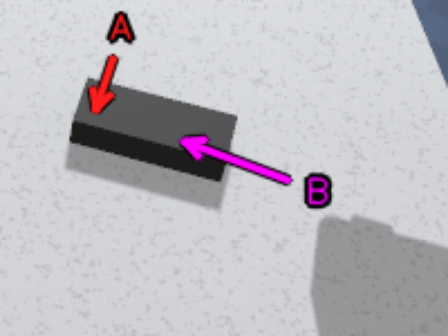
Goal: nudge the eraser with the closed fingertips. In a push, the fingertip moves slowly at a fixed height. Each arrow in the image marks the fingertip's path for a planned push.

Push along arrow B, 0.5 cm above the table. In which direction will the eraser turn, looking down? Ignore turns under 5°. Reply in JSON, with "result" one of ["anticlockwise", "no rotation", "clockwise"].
{"result": "no rotation"}
